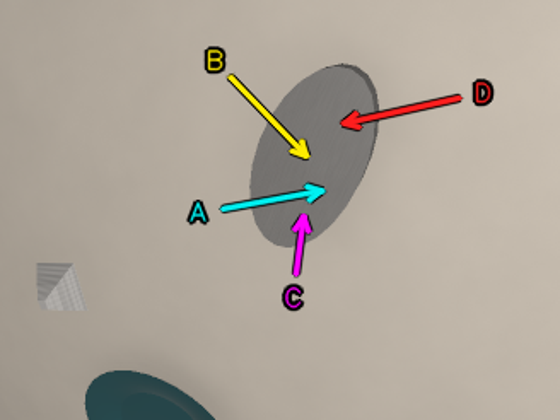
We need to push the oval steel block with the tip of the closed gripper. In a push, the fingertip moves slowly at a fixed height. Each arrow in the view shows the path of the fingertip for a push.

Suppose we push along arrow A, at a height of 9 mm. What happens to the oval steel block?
It slides, and turns counterclockwise by about 30° (seen from above).

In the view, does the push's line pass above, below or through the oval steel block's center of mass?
Below it

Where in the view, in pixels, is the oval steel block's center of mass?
(312, 158)

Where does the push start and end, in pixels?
From (223, 208) to (321, 190)
